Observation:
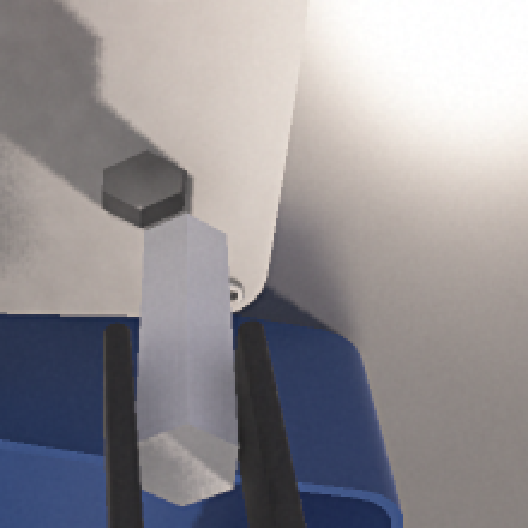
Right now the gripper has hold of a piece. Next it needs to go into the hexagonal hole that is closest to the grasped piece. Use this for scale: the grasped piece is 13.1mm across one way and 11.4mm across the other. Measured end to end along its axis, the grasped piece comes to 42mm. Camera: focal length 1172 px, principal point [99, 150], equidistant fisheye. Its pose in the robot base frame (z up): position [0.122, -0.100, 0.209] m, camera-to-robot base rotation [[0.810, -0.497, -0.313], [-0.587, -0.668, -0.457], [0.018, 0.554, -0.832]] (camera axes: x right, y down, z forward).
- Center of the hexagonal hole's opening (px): [144, 190]
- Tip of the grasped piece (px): [184, 252]
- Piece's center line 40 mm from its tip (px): [184, 452]
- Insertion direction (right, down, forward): [-0.02, -0.55, 0.83]
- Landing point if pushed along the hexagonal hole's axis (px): [180, 218]
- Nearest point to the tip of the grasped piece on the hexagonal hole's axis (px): [147, 223]
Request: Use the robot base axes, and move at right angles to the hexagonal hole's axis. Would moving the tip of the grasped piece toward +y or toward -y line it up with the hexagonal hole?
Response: +y
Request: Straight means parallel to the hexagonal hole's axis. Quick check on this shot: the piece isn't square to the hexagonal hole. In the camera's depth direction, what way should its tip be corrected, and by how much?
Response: Toward the camera, 5°
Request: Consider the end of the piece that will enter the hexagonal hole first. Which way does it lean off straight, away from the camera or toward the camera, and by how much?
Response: Away from the camera, 5°
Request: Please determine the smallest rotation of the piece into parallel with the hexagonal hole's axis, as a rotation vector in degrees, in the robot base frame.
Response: [6, 1, 0]
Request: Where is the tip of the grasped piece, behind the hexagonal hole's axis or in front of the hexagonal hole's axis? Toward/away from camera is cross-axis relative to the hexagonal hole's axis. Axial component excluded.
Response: Behind
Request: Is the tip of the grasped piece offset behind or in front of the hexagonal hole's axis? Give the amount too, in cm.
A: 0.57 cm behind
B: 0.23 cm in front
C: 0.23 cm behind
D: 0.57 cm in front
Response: A
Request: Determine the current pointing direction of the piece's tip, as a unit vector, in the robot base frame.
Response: [0.02, -0.10, -0.99]
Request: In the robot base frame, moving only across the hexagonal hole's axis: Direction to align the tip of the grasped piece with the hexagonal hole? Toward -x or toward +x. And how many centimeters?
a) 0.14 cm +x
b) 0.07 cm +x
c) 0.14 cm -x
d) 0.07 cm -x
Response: c
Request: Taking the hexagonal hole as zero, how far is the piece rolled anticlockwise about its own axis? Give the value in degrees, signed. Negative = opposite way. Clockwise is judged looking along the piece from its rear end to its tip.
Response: 2
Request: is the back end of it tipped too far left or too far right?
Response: left
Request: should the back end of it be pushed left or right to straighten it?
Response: right
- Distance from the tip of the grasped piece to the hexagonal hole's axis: 0.74 cm
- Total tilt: 6°
